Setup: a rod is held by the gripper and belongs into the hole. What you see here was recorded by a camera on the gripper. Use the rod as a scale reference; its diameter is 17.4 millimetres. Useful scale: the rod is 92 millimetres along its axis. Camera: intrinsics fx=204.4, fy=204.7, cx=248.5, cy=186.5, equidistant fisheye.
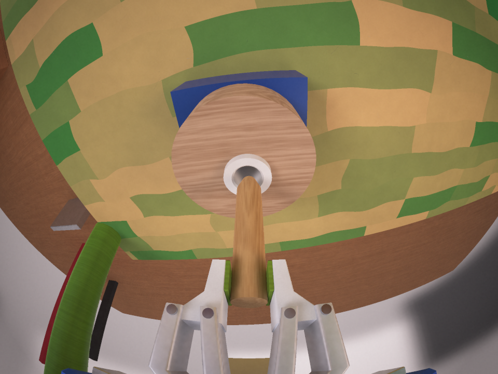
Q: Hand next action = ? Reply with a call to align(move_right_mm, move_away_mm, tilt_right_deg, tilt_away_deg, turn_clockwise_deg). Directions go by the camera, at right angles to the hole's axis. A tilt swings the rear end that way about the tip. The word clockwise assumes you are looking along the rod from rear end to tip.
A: align(-1.0, 0.7, 0, 0, 0)
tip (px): [249, 181]
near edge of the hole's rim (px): [247, 167]
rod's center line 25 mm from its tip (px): [249, 204]
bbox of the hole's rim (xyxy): [233, 167, 261, 189]
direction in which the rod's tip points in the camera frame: [0.00, -0.63, 0.77]
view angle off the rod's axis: 37.7 degrees
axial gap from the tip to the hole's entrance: 3.9 mm
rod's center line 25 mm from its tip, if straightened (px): [248, 204]
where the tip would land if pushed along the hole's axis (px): [249, 178]
